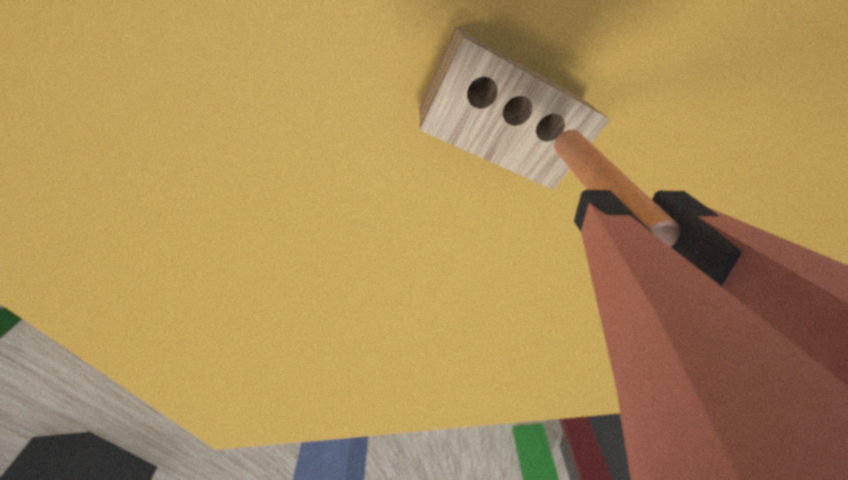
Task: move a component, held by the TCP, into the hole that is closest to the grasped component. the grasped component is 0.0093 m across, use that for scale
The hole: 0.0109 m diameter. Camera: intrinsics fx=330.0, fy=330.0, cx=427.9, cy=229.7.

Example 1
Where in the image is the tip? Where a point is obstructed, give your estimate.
[567, 142]
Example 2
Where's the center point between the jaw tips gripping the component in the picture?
[627, 206]
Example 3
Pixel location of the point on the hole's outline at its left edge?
[535, 128]
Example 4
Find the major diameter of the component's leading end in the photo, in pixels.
26 px
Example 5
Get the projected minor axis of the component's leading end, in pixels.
20 px
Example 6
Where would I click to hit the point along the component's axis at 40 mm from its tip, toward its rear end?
[631, 210]
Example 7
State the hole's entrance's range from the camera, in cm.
13.7 cm
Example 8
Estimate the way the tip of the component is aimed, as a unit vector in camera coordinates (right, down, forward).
[-0.06, -0.62, 0.78]
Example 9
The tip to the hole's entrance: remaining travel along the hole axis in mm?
16 mm
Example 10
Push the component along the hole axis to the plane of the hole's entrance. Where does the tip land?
[551, 124]
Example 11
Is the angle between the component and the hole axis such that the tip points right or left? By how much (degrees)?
Left, 1°
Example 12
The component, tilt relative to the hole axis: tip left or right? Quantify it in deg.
Left, 1°
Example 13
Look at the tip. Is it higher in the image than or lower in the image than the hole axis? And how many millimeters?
Higher, 1 mm
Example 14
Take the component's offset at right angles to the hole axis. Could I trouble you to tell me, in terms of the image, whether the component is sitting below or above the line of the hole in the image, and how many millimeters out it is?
Above, 1 mm
